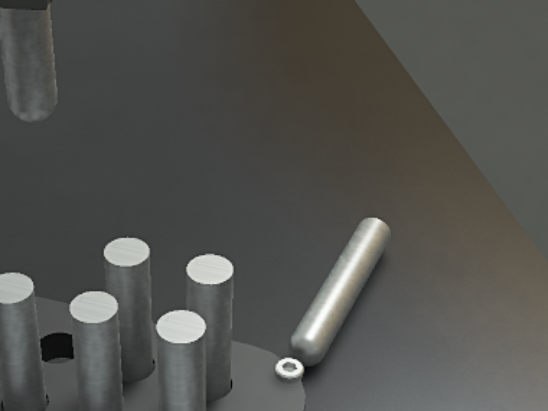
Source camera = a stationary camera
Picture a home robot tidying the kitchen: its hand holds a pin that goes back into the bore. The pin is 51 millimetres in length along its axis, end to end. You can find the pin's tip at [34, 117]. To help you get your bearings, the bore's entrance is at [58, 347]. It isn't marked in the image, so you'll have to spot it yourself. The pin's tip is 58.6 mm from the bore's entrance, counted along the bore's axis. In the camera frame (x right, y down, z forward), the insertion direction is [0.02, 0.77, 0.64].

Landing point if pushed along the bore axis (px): [59, 360]
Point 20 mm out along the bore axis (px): [50, 273]
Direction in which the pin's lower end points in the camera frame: [0.02, 0.77, 0.64]

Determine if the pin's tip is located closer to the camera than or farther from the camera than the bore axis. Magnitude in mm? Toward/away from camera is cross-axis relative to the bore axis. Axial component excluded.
Closer, 3.8 mm
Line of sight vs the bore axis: 47°
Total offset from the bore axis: 3.8 mm
